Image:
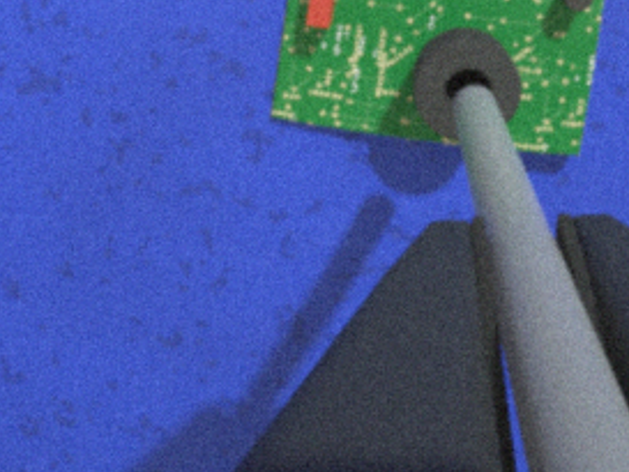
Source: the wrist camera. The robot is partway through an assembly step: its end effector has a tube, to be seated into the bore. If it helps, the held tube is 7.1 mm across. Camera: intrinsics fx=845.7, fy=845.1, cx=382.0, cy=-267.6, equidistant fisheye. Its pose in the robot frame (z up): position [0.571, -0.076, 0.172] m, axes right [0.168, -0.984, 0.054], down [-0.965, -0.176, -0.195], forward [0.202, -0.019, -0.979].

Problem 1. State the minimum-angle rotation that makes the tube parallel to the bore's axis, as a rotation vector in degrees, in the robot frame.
[0, 1, 0]
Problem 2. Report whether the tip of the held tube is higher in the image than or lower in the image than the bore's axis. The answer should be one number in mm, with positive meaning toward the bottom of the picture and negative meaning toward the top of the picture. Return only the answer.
-0.6
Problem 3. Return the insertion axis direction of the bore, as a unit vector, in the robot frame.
[0.00, -0.09, -1.00]
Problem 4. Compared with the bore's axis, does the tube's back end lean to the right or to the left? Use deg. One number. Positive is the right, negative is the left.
0
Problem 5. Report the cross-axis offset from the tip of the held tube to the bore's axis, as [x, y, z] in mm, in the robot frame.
[-0.6, -0.1, 0.0]
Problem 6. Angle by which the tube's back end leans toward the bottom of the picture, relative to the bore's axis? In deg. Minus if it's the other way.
1
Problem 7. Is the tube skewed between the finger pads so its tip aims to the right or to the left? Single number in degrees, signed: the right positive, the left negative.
0
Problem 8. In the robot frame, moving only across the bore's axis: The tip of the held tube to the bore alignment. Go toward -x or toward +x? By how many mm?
-x, 0.6 mm
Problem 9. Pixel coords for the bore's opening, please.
[468, 91]
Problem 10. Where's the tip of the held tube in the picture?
[474, 106]
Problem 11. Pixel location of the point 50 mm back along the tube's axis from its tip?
[507, 213]
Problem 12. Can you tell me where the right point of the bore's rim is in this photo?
[491, 90]
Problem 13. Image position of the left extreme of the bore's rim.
[444, 91]
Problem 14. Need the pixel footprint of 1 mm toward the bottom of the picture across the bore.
5.2
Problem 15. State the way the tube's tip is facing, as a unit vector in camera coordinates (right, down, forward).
[0.03, 0.19, 0.98]
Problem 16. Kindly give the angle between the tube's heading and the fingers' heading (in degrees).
13°
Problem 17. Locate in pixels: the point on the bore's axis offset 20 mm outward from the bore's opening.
[476, 116]
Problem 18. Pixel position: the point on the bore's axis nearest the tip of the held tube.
[473, 109]
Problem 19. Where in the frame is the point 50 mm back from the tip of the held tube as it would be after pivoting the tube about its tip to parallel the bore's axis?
[507, 206]
